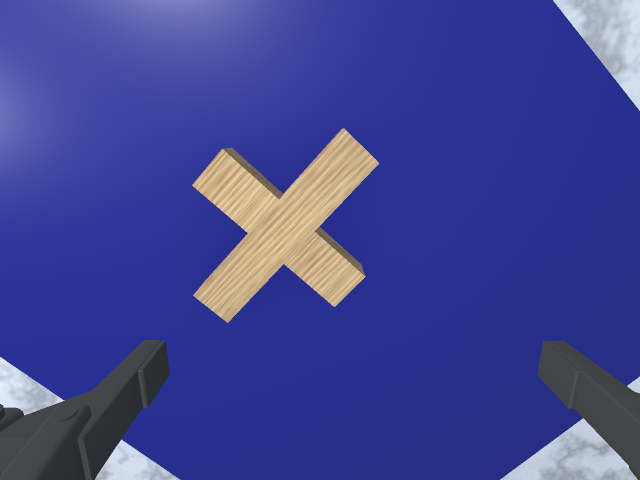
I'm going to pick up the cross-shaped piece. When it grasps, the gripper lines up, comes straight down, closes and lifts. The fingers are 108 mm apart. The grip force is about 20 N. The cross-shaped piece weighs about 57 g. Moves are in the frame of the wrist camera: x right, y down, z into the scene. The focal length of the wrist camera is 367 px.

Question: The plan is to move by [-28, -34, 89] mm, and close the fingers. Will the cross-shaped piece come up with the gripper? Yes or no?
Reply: Yes
